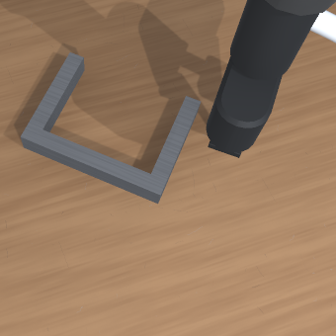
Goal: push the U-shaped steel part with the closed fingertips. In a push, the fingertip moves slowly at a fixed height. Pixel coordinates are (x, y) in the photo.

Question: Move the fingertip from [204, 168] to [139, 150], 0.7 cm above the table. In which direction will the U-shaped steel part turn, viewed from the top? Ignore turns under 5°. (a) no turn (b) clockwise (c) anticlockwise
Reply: a
